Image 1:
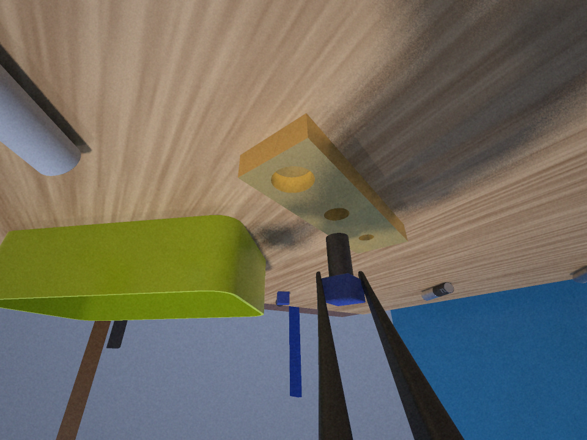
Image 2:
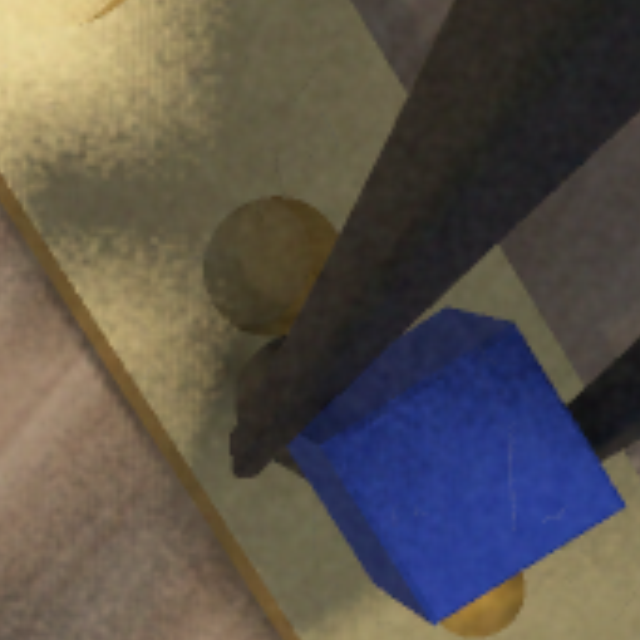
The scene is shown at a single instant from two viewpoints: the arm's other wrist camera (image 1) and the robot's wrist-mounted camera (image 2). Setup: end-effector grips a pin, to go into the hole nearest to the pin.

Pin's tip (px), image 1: [337, 237]
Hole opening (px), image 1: [336, 214]
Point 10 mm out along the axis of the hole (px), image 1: [338, 229]
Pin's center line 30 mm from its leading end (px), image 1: [342, 287]
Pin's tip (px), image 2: [302, 398]
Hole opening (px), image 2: [274, 267]
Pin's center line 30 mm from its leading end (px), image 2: [430, 456]
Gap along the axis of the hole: 9.2 mm
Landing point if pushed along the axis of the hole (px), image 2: [272, 385]
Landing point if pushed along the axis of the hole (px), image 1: [335, 224]
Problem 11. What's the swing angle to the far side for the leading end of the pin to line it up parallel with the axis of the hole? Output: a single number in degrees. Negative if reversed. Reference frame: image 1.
0
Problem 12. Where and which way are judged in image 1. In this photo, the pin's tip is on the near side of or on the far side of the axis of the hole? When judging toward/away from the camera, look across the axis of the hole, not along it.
Far side
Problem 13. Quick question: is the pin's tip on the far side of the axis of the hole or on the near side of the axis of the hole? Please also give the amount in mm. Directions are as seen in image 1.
Far side, 12.5 mm
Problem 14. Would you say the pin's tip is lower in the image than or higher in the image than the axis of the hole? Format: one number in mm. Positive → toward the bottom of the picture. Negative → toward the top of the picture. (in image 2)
11.8
